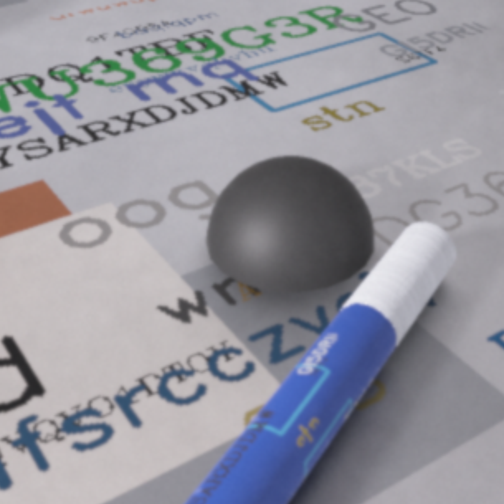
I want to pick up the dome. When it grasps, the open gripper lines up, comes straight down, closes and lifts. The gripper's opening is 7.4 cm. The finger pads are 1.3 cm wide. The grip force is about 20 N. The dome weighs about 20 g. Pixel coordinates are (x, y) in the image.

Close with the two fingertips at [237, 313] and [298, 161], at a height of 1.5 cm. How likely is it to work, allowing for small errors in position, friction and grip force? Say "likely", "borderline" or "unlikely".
borderline
